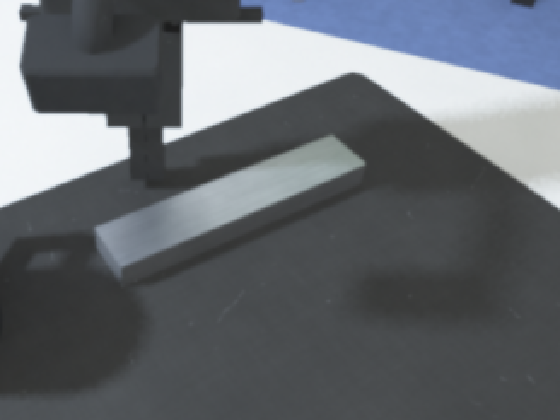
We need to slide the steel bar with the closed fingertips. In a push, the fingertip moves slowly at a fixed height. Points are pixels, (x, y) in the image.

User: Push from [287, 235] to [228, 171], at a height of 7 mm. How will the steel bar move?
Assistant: It slides, and turns counterclockwise by about 35° (seen from above).
